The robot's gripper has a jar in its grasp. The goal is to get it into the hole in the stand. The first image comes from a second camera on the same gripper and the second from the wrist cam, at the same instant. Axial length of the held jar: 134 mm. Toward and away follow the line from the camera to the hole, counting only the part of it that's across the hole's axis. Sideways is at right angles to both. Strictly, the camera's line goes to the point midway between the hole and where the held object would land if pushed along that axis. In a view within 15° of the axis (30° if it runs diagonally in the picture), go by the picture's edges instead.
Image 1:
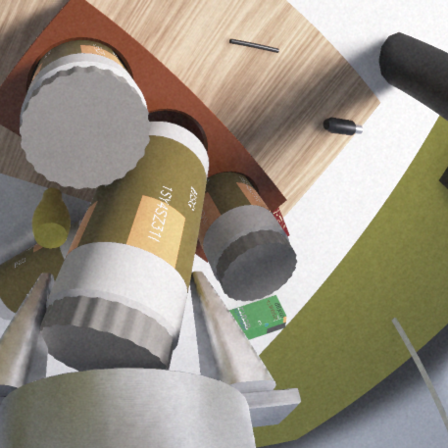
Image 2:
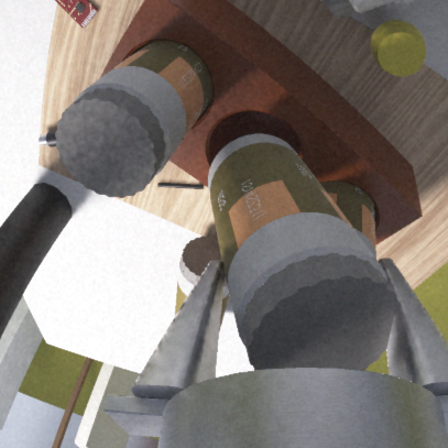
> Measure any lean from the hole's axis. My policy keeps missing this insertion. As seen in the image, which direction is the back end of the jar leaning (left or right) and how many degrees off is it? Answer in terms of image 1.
Left, 24 degrees
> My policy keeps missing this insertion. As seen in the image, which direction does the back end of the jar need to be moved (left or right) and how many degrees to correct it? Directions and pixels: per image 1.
Right, 24 degrees
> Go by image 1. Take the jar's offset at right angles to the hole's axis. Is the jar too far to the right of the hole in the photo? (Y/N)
N
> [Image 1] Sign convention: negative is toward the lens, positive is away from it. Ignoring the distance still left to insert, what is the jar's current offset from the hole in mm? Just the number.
-6.2
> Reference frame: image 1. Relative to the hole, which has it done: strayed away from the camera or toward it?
toward
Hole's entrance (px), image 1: [162, 152]
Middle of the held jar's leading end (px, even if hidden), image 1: [163, 159]
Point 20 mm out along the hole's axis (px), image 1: [169, 166]
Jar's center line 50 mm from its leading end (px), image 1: [146, 212]
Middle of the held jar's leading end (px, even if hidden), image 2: [255, 178]
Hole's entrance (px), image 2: [253, 154]
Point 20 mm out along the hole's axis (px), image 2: [247, 171]
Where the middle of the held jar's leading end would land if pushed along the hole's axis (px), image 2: [261, 161]
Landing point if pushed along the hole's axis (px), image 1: [156, 146]
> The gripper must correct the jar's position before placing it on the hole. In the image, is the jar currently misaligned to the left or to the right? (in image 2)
To the right
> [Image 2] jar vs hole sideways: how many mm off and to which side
5.9 mm, right
